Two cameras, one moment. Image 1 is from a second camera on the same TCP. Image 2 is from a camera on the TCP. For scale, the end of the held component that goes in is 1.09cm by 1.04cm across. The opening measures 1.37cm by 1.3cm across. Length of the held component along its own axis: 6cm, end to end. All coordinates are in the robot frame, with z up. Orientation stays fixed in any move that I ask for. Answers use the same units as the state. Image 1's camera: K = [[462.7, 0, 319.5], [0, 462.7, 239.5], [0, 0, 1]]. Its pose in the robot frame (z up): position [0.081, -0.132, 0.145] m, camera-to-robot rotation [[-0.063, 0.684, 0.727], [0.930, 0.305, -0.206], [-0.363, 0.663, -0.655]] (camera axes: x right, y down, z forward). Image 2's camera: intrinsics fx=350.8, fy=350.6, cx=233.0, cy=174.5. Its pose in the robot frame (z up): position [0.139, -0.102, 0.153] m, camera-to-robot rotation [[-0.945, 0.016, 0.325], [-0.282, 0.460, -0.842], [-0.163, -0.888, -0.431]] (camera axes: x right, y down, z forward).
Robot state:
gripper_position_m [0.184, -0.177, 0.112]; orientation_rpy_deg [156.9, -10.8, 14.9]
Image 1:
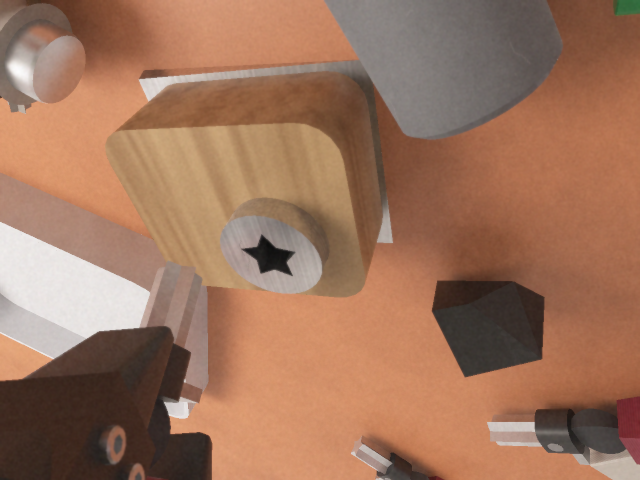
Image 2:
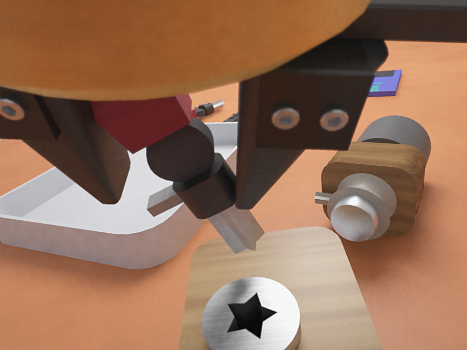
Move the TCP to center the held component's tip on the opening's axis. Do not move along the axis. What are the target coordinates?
[0.180, -0.157, 0.110]

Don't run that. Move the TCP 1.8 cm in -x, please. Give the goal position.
[0.166, -0.177, 0.112]
